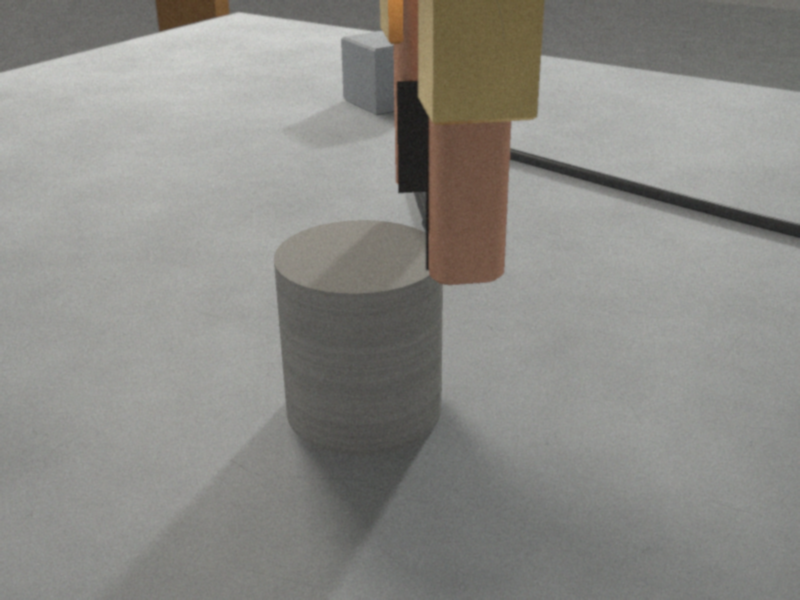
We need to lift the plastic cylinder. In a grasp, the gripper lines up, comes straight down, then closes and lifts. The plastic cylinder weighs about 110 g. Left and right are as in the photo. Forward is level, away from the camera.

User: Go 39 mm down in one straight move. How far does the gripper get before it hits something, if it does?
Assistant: All the way
